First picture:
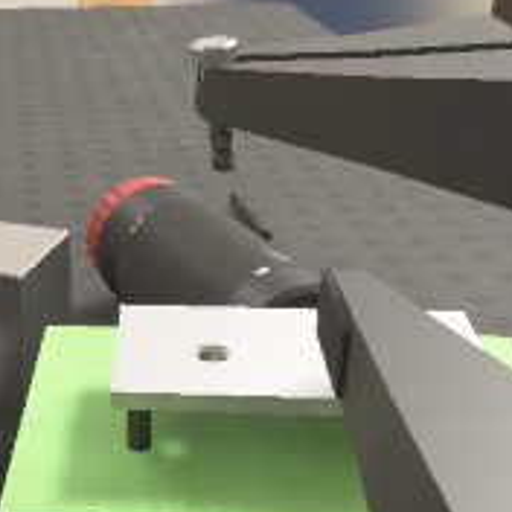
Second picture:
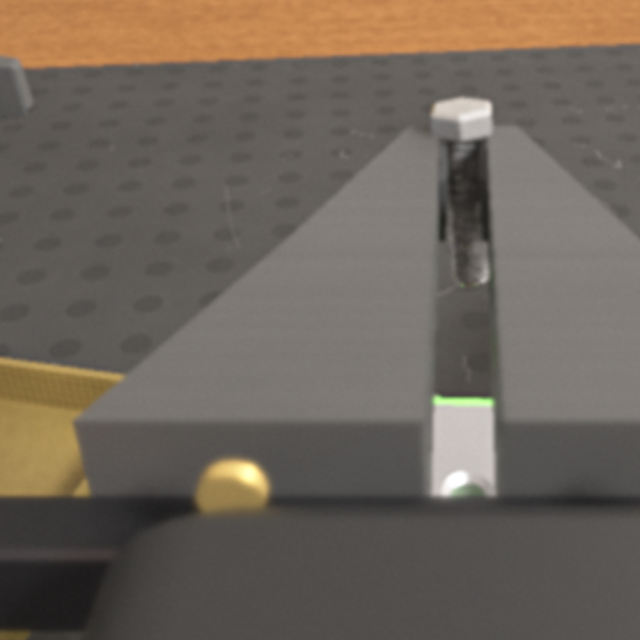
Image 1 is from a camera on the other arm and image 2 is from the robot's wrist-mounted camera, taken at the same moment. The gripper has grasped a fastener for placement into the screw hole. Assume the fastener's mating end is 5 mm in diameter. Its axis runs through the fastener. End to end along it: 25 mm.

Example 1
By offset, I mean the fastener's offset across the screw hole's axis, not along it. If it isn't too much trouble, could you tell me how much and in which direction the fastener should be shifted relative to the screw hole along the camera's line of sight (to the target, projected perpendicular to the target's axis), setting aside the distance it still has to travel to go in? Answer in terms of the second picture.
1 mm away from the camera

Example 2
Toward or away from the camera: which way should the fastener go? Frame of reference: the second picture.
Away from the camera

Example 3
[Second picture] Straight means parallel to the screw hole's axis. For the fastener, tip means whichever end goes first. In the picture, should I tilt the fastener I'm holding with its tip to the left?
Yes

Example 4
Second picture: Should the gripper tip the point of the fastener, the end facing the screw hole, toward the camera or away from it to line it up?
Away from it

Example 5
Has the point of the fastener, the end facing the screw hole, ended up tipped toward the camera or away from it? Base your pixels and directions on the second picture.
Toward the camera
